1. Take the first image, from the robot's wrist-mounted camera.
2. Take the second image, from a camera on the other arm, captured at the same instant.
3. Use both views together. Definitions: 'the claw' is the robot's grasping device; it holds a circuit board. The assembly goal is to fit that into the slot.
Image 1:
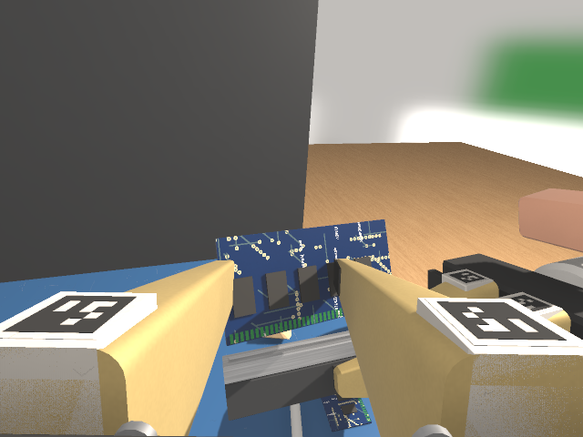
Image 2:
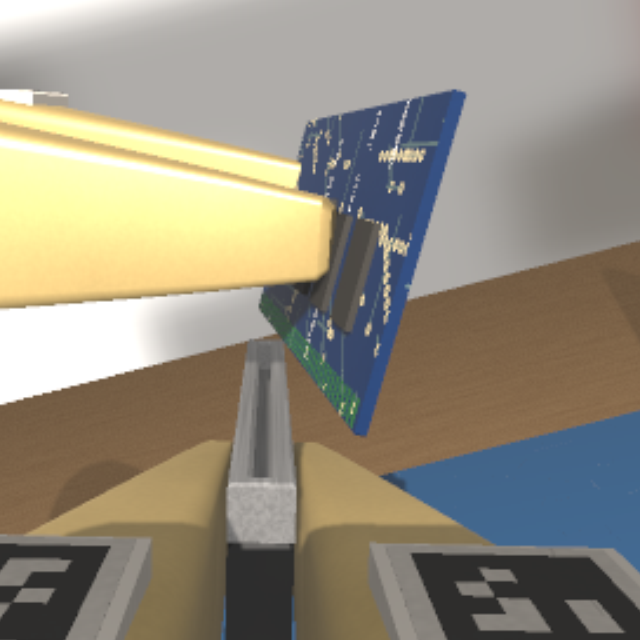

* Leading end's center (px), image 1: (320, 322)
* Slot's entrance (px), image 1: (328, 339)
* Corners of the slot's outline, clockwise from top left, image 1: (232, 357), (408, 321), (411, 324), (233, 361)
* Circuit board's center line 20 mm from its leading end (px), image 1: (314, 275)
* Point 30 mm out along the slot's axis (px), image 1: (325, 271)
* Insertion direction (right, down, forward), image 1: [0.05, 0.98, 0.19]
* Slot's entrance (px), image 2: (264, 388)
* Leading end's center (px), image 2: (296, 354)
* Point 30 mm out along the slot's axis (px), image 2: (269, 204)
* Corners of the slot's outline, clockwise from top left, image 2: (260, 342), (270, 343), (271, 471), (253, 471)
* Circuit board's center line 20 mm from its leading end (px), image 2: (328, 237)
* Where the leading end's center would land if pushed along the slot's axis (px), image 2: (295, 386)
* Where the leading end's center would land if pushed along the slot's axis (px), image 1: (320, 333)

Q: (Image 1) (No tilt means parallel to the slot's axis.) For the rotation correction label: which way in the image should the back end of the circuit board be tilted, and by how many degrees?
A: Right, 5°

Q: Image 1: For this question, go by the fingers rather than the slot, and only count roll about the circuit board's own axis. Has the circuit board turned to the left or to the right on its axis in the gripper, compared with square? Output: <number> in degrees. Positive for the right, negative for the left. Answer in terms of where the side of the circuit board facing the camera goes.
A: 22

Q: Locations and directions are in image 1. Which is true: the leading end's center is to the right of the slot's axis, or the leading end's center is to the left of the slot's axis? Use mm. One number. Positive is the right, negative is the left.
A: -3.1

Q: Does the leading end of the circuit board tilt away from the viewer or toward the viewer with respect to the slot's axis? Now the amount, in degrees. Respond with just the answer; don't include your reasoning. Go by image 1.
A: 12 deg toward

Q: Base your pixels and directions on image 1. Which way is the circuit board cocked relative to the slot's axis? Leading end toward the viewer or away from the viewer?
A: Toward

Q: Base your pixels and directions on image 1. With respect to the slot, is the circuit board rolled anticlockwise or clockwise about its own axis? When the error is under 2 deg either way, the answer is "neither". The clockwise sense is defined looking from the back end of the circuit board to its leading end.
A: Anticlockwise

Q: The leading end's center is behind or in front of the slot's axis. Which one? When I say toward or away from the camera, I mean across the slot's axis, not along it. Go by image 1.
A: Behind

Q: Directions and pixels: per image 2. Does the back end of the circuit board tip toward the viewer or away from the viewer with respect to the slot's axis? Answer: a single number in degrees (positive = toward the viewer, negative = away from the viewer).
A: 0
